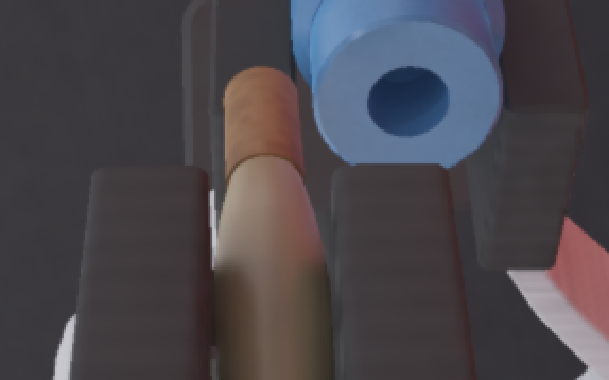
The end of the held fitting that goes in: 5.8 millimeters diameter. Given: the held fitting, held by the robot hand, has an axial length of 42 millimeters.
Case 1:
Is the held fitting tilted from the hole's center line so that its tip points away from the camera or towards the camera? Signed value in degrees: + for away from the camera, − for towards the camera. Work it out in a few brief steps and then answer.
If it were straight, the held fitting would be seen about 32° from end-on
It's seen about 34° from end-on
Its back end leans 34 - 32 = 2° away from the camera, so its tip points towards the camera
Answer: -2
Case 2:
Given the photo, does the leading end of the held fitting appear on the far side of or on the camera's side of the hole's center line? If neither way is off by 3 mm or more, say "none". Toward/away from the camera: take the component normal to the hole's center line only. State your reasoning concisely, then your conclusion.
Tip at (261, 96), hole at (408, 102)
Gap along the axis ≈ 0.8 mm
Pushed straight in, it lands at (260, 91)
Its miss has a component of 22.6 px towards the camera
Scale that way ≈ 10.69 px/mm
Offset = 22.6 / 10.69 = 2.1 mm
Answer: none
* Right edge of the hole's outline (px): (449, 98)
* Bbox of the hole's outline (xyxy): [367, 66, 449, 136]
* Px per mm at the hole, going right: 12.5
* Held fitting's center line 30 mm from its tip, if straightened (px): (261, 346)
